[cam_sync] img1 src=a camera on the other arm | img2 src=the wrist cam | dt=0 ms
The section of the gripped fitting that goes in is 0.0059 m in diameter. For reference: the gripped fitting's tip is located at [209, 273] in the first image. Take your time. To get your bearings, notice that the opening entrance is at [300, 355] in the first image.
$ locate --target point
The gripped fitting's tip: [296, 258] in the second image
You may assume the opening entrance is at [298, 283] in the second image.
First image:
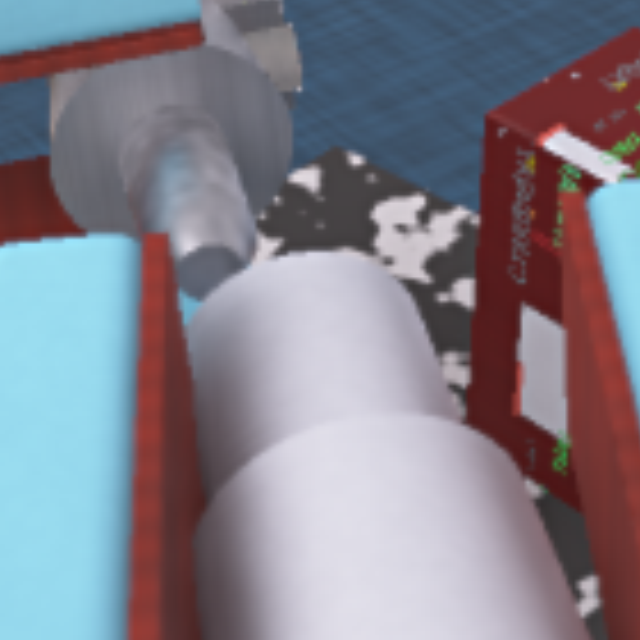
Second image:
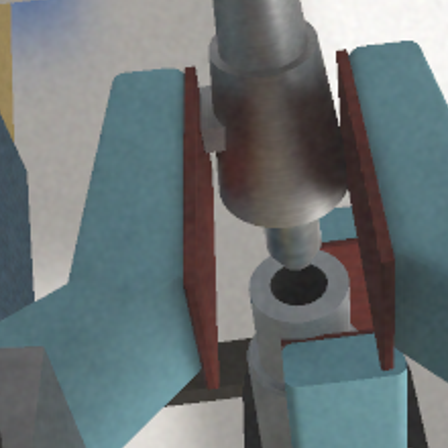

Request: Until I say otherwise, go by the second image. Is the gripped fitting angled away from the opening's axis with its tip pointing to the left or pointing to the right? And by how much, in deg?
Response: Right, 2°
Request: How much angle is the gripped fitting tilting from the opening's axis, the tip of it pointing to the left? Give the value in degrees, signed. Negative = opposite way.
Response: -2
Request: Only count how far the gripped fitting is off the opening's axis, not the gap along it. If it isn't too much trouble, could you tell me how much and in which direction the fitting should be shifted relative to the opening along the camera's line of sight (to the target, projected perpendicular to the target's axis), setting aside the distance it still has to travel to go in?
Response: 3 mm away from the camera
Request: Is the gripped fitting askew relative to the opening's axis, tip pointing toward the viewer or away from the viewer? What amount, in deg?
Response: Away, 1°
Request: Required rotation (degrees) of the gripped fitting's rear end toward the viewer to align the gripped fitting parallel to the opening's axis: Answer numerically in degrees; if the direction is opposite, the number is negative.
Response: -1
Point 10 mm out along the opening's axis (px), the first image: [262, 235]
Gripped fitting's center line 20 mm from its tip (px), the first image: [151, 83]
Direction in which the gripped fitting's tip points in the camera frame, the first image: [0.20, 0.49, -0.85]
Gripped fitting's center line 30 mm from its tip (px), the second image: [261, 36]
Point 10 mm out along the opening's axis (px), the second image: [293, 225]
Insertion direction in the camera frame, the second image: [0.12, 0.84, 0.52]
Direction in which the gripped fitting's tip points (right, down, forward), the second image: [0.16, 0.83, 0.53]
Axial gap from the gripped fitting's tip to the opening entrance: 8 mm
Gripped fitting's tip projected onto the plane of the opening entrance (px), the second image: [300, 303]
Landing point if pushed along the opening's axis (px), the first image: [236, 369]
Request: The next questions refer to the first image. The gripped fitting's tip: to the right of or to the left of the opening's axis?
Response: Left
